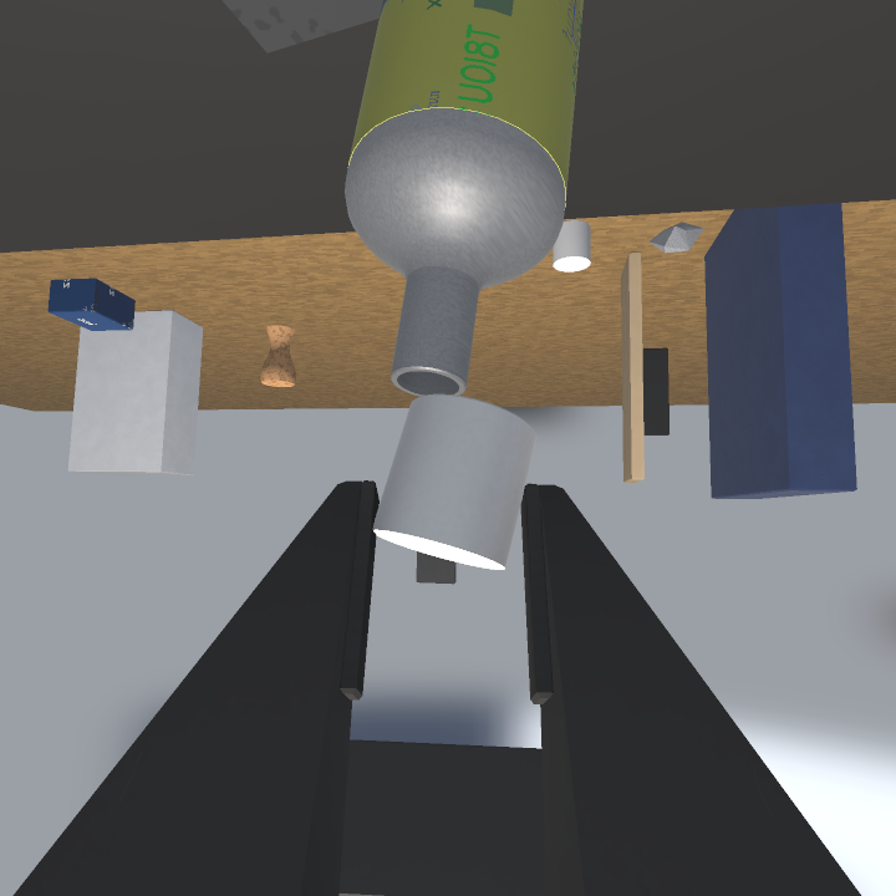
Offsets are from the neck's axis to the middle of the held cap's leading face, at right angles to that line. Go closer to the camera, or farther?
Farther.

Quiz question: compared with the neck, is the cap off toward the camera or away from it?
Toward it

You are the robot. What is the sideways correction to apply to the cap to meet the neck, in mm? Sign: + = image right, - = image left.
-7.2 mm

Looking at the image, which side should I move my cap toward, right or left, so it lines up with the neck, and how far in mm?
Left, 7.2 mm

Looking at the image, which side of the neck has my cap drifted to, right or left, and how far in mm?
Right, 7.2 mm

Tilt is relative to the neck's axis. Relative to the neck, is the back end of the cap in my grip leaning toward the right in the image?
No
